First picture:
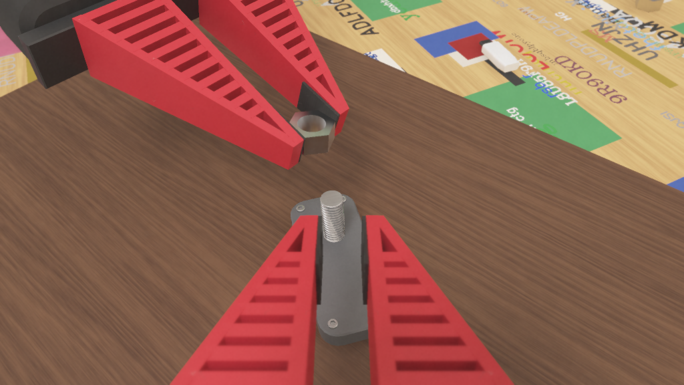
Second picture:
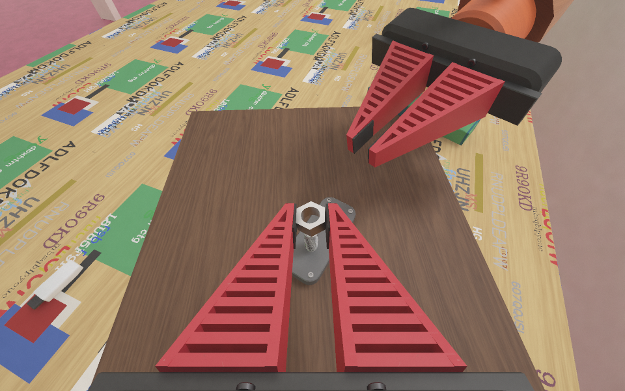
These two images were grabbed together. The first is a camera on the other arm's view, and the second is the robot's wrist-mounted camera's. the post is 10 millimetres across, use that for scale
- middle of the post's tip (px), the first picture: [331, 198]
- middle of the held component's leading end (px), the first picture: [311, 141]
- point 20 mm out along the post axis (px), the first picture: [329, 163]
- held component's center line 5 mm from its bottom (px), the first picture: [311, 130]
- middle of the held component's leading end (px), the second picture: [312, 222]
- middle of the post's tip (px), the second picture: [311, 231]
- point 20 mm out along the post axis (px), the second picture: [311, 216]
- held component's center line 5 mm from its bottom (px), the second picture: [311, 218]
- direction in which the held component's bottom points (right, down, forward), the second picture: [0.11, 0.61, 0.79]
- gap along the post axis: 26.9 mm
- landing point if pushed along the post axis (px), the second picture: [311, 242]
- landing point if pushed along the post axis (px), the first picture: [316, 189]
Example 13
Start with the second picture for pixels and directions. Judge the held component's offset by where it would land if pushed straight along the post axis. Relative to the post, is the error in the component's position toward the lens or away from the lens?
Toward the lens
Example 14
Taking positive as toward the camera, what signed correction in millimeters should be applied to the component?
-8.6 mm
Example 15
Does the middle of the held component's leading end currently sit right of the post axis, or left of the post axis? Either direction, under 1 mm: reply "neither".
neither
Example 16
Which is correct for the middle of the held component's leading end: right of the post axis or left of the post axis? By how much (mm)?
right, 0.6 mm
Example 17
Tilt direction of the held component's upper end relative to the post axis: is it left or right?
left
